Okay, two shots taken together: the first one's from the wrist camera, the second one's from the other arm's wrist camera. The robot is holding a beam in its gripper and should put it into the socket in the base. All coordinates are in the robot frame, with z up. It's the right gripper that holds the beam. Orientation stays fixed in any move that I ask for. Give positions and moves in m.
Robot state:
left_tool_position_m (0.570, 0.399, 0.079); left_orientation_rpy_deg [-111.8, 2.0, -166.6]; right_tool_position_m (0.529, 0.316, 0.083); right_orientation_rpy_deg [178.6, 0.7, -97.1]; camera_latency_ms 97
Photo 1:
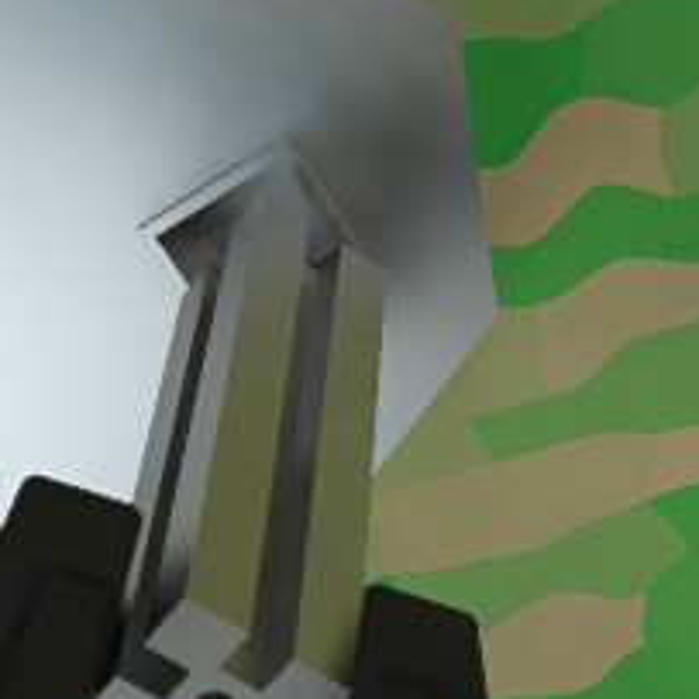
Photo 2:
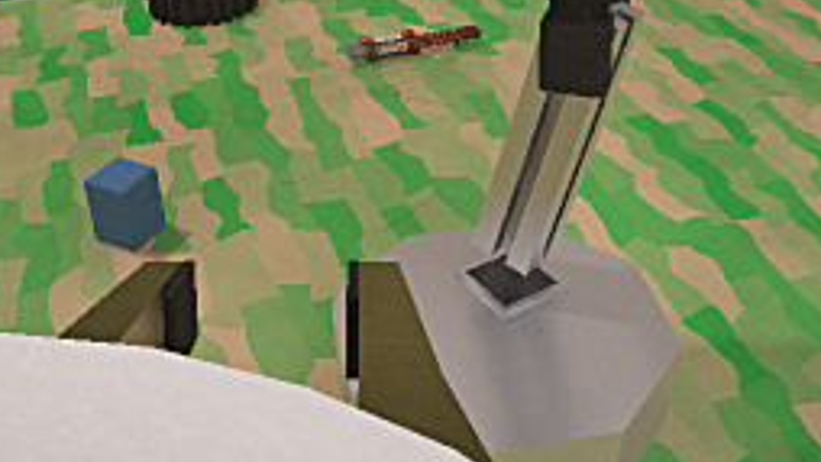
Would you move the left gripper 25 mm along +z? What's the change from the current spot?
(0.000, 0.000, 0.025)
